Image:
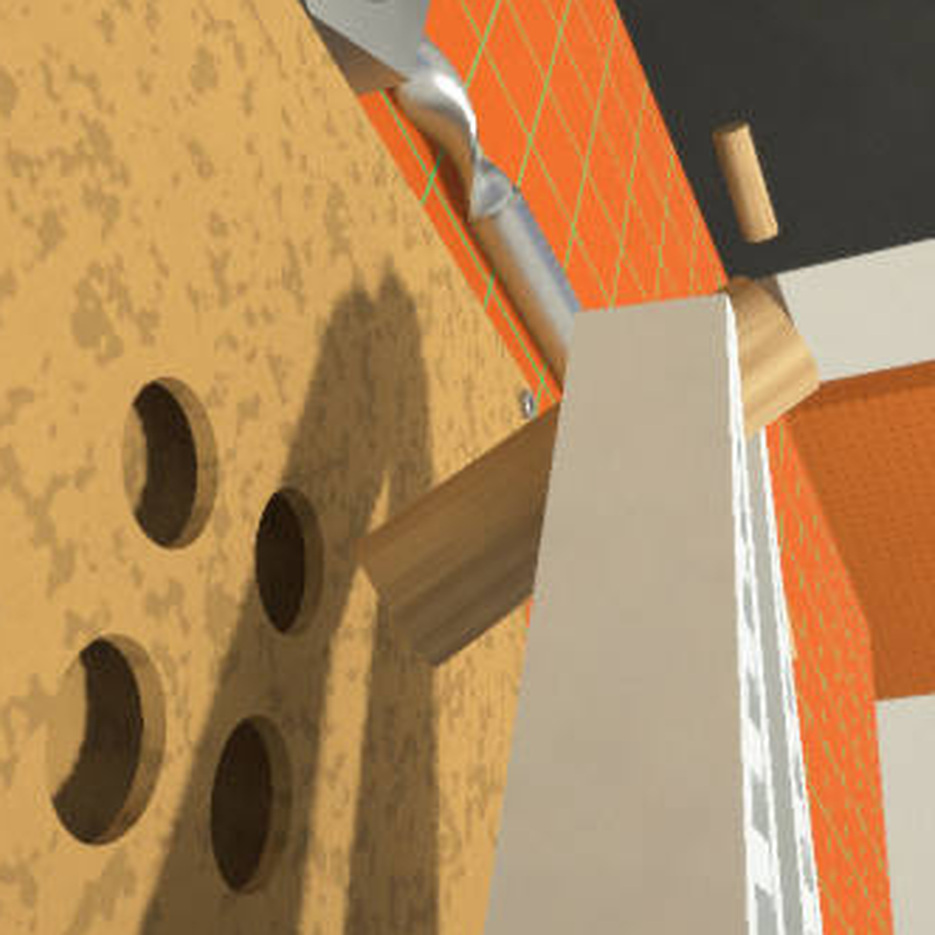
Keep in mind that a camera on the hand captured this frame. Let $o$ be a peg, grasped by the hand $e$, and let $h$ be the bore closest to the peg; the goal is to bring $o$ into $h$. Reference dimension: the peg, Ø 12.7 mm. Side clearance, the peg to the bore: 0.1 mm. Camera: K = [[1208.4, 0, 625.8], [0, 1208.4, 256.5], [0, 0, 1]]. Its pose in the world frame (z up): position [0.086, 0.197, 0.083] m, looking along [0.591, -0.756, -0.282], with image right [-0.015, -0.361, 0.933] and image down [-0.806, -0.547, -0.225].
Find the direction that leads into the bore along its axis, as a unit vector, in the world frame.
[0.00, 0.13, -0.99]
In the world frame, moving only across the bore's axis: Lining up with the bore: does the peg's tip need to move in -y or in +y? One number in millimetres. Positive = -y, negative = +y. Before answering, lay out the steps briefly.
Move down in the image ≈ -4.7 mm, along [-0.92, -0.39, -0.05]
Move away from the camera ≈ 0.2 mm, along [0.39, -0.91, -0.12]
y: -4.7 × -0.39 + 0.2 × -0.91 = 1.7 mm
Answer: -1.7
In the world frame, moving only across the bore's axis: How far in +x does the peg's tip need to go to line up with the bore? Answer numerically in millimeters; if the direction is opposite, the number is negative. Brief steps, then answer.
Move down in the image ≈ -4.7 mm, along [-0.92, -0.39, -0.05]
Move away from the camera ≈ 0.2 mm, along [0.39, -0.91, -0.12]
x: -4.7 × -0.92 + 0.2 × 0.39 = 4.4 mm
Answer: 4.4
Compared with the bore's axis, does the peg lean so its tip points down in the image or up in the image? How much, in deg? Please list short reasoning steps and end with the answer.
Tip at x=395, y=605
30 mm back along its center line: x=676, y=403
If it were straight, that would be at x=742, y=569
The difference has a component of 175.9 px up in the image
At about 11.86 px/mm, that's 175.9 / 11.86 = 14.8 mm
Its tail end leans asin(14.8 / 30) = 30° that way, so its tip points down in the image
Answer: Down, 30 degrees
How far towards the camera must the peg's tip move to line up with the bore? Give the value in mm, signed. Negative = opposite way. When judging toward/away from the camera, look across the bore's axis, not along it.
-0.2
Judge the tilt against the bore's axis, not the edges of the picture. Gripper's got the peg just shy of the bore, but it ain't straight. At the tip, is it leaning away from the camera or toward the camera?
Toward
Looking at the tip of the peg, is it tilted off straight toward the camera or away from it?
Toward
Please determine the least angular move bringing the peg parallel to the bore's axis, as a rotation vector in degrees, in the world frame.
[-2, -33, -4]
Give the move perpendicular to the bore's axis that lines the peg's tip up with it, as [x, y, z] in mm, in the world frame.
[4.4, 1.6, 0.2]
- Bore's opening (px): x=291, y=560
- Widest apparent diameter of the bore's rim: 150 px
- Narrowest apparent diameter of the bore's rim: 69 px
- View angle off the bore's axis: 63 degrees
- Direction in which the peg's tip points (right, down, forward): [-0.81, 0.55, -0.20]
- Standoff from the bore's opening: 9.5 mm
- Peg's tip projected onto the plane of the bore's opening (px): x=292, y=616
